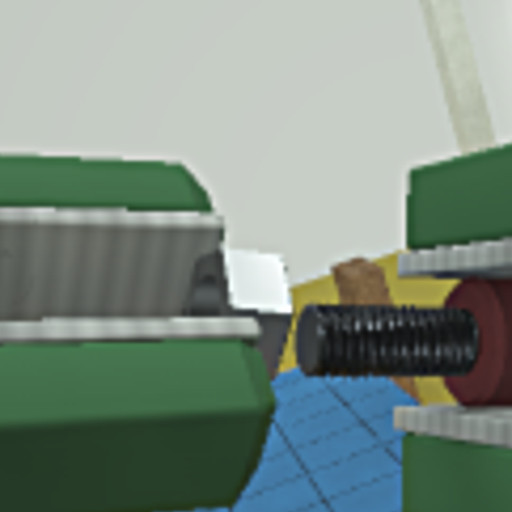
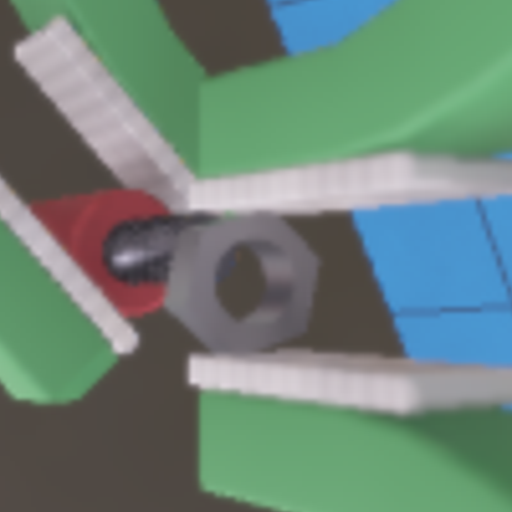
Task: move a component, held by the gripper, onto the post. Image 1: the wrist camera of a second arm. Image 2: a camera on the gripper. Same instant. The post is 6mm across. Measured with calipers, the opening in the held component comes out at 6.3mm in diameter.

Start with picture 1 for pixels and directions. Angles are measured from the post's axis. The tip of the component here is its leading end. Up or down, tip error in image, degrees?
Down 5°

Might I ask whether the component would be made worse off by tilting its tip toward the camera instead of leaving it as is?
No

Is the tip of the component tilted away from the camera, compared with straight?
Yes

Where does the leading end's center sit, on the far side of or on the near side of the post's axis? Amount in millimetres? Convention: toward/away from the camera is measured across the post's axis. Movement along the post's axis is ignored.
2.3 mm to the far side

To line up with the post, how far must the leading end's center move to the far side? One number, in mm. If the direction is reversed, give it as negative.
-2.3

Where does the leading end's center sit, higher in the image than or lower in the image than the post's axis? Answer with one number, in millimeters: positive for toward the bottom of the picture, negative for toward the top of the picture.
-1.4

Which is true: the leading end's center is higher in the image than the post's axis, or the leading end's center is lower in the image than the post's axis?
Higher
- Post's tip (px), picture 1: (306, 340)
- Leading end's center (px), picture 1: (266, 321)
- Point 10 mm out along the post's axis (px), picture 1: (179, 338)
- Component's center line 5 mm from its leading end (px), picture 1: (205, 315)
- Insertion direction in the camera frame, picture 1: [0.88, 0.05, 0.48]
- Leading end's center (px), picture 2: (227, 281)
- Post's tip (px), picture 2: (206, 247)
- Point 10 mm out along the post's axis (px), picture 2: (271, 244)
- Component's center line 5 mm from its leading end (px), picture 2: (254, 281)
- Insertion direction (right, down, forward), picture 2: [-0.50, 0.06, 0.87]
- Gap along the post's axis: 2.6 mm
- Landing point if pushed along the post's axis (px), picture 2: (212, 281)
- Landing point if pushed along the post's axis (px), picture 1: (296, 322)
